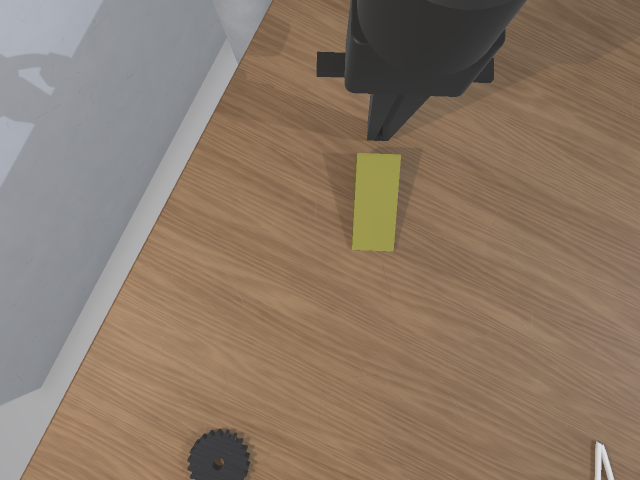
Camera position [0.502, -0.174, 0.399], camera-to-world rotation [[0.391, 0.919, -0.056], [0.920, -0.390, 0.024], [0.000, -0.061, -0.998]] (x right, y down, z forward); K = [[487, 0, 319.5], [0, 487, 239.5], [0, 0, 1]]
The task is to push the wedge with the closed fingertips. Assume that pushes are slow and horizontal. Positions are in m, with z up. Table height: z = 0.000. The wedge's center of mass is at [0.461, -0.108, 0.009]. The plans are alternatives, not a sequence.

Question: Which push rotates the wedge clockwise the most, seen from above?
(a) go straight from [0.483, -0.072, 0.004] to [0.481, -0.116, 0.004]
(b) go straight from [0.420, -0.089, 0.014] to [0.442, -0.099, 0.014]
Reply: (a)
